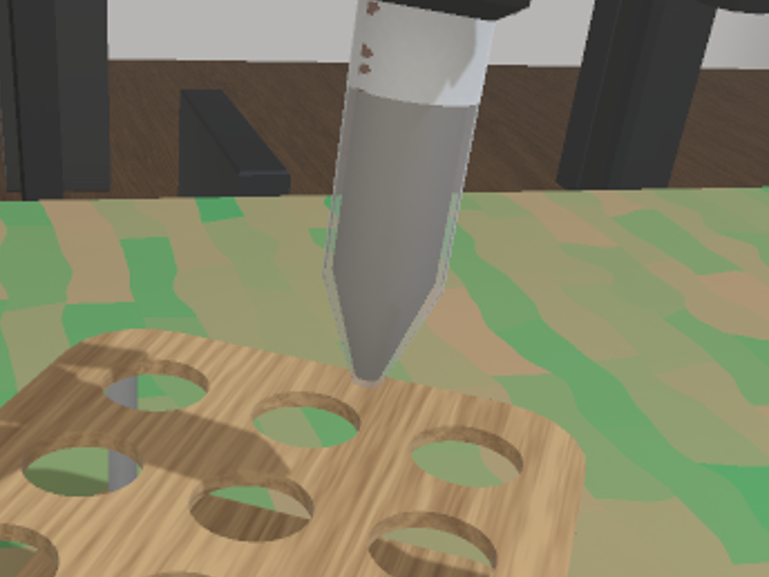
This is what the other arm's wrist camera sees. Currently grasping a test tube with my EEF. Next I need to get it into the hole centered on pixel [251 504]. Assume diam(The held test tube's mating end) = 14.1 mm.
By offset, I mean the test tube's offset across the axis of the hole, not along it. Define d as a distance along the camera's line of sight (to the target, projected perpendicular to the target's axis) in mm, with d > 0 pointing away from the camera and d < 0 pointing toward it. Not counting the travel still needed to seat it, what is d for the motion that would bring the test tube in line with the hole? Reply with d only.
-6

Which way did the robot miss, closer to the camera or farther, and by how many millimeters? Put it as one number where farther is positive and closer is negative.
+6 mm

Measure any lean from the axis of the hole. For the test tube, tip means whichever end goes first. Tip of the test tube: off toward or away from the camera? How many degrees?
Toward, 5°

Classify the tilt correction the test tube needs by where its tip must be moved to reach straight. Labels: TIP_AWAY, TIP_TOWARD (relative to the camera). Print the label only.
TIP_AWAY

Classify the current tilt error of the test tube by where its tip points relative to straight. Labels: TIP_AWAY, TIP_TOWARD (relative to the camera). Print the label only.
TIP_TOWARD

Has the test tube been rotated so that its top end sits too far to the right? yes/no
yes

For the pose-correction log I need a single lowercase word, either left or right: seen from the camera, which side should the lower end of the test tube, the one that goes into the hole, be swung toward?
right

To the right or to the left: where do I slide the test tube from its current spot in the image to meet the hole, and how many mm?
To the left, 13 mm
